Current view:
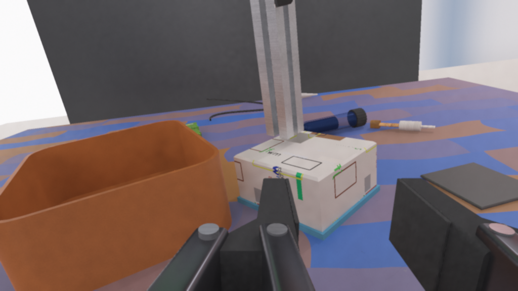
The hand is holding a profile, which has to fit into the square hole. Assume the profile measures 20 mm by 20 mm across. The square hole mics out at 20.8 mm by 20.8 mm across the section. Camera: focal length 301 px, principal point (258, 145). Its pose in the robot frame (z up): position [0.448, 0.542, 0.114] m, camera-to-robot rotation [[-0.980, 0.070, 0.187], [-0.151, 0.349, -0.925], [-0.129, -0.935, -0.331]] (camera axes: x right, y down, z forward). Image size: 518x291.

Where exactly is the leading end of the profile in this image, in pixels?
(285, 132)
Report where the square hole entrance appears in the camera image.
(298, 137)
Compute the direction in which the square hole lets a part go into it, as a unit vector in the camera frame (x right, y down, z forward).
[0.13, 0.93, 0.33]
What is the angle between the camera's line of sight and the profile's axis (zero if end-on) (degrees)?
68
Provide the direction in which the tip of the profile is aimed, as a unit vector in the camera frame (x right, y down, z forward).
[0.13, 0.91, 0.40]
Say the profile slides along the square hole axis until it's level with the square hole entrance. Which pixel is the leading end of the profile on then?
(286, 141)
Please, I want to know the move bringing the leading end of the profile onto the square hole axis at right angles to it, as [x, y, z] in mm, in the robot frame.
[-9.0, -7.2, 0.0]
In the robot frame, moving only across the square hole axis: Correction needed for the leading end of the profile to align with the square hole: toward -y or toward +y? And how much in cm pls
Unclear from this view: probably between 0.90 cm -y and 0.20 cm +y. I'd look again from closer, or from another side.
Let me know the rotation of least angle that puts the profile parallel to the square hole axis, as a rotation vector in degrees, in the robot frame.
[4, 1, 0]
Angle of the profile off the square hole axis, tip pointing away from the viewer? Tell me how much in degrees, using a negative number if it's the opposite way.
4
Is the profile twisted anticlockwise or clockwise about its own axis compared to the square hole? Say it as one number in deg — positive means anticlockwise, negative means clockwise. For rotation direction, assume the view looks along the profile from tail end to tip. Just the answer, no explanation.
3
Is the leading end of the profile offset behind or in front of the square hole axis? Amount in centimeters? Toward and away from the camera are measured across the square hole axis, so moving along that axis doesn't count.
Hard to tell from this view: probably between 1.20 cm in front and 0.10 cm in front. A closer look or another angle would help.
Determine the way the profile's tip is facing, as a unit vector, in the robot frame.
[0.02, -0.08, -1.00]
